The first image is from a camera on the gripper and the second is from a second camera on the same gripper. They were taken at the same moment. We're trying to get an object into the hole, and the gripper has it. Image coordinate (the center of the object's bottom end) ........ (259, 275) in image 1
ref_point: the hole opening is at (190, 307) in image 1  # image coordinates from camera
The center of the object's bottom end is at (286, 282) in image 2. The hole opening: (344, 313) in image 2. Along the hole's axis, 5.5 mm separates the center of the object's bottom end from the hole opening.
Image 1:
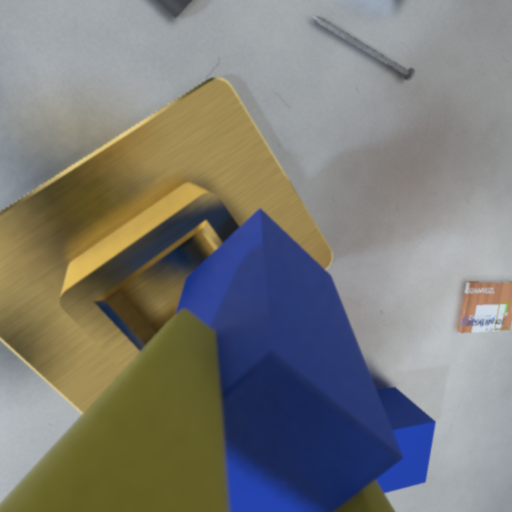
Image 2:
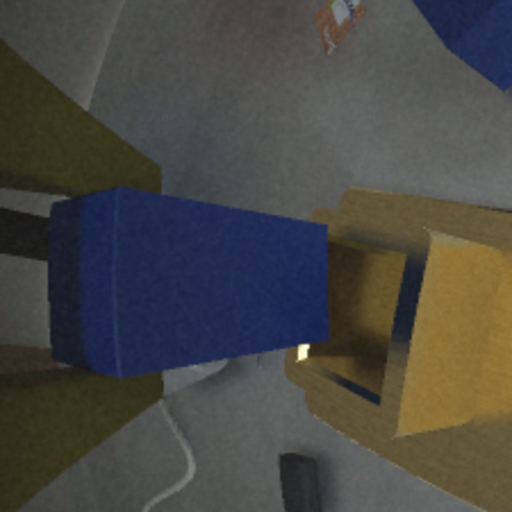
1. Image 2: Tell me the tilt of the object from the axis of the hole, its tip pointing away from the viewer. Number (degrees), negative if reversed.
19

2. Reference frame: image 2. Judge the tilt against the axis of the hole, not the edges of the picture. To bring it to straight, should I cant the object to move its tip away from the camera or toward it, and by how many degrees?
Tip toward the camera, 19°

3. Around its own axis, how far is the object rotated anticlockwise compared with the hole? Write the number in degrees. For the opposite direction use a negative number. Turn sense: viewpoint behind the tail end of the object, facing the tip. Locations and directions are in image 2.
13

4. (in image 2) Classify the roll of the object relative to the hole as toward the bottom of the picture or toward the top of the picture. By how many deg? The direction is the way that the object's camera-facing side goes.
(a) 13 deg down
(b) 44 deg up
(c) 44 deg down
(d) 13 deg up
d

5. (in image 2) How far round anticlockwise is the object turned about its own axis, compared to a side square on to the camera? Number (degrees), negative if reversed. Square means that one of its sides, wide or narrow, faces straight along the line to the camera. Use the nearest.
0

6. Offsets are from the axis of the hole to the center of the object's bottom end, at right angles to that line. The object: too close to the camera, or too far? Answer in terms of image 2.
Too far

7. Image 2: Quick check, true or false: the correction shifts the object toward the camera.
True

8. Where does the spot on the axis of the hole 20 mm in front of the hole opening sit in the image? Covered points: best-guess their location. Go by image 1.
(207, 338)

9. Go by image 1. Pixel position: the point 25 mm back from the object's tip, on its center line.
(262, 328)

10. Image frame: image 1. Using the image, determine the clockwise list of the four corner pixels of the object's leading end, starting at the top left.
(189, 277), (260, 209), (328, 274), (259, 335)

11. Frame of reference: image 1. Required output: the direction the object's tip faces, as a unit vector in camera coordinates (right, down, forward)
[-0.11, -0.35, 0.93]

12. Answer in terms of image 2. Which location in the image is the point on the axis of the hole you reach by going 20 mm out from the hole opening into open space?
(272, 306)

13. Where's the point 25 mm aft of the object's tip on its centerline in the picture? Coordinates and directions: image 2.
(215, 282)

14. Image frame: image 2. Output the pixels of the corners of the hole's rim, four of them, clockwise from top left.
(322, 239), (400, 260), (375, 396), (301, 356)

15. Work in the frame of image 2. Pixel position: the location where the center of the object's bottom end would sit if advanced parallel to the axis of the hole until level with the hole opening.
(304, 284)

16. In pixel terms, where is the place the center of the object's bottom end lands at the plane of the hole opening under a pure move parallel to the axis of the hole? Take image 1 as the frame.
(253, 270)

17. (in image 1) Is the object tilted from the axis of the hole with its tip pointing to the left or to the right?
right
